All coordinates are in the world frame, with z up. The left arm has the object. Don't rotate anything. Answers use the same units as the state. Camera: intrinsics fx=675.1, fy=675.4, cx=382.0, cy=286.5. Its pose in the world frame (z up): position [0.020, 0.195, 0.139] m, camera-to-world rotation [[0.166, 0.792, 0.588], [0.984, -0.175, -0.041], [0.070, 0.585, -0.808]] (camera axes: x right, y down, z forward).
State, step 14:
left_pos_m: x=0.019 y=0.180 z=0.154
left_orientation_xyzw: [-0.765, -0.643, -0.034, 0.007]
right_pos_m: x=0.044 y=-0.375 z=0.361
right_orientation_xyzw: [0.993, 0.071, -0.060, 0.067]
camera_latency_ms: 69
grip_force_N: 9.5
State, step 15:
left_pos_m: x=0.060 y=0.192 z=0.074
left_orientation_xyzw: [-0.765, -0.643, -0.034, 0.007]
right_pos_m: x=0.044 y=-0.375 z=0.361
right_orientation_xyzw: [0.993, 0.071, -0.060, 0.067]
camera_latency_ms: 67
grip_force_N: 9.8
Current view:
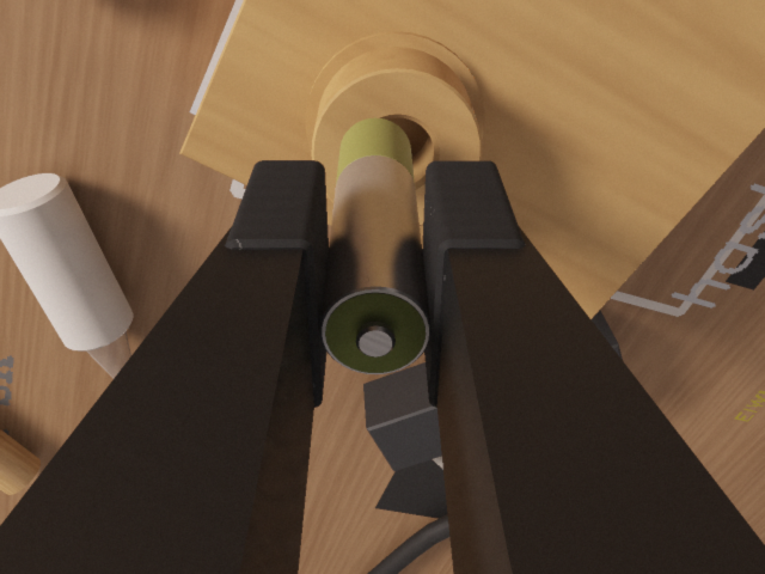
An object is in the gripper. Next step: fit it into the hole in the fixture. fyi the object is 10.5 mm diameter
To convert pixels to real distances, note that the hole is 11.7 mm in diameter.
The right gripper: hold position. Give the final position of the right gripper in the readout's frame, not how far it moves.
x=0.044 y=-0.375 z=0.361
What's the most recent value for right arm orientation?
[0.993, 0.071, -0.060, 0.067]
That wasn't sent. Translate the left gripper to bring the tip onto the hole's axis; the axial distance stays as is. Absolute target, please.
x=0.063 y=0.195 z=0.074
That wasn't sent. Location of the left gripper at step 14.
x=0.019 y=0.180 z=0.154
